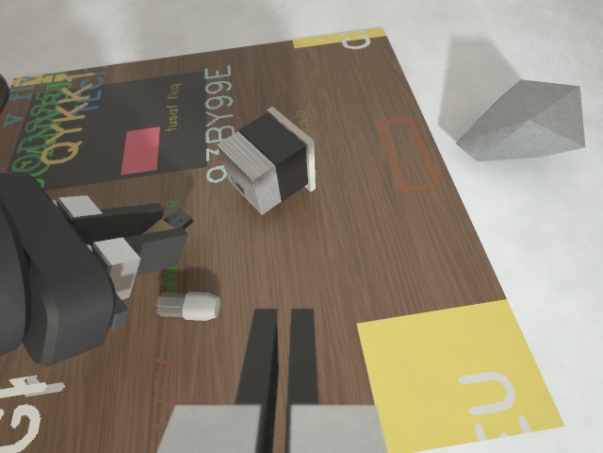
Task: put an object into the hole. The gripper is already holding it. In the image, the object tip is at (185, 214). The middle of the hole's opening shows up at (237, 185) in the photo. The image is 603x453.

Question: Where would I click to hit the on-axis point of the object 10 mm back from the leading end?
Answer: (173, 225)
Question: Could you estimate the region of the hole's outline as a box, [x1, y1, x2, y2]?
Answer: [231, 177, 244, 193]
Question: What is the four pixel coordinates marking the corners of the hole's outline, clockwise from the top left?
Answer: (231, 177), (242, 188), (244, 193), (233, 182)
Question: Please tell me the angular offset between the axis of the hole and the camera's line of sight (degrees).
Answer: 77°
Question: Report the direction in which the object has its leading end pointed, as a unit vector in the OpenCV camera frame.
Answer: [0.60, -0.64, 0.48]
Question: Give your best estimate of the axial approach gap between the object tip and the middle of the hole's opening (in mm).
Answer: 37.2 mm
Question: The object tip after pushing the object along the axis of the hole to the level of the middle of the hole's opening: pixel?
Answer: (236, 181)
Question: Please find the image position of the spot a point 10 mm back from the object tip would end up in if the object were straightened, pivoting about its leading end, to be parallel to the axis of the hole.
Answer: (171, 224)
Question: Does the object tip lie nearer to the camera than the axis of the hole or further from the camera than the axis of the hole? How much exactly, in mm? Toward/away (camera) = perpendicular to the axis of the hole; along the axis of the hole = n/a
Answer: Unclear from this view: probably between 10.0 mm nearer and 2.0 mm further. A closer look or another angle would help.
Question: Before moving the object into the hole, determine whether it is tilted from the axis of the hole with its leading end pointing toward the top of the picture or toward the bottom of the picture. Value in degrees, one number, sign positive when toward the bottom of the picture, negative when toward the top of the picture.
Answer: -7
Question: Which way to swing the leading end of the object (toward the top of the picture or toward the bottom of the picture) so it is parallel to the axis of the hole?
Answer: down
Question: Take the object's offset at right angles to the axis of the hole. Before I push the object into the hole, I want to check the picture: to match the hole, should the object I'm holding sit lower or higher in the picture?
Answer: lower
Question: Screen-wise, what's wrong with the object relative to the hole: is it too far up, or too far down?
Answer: It's too far up on the screen.
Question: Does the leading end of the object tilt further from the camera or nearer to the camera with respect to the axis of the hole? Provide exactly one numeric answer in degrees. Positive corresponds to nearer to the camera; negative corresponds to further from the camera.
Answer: -13
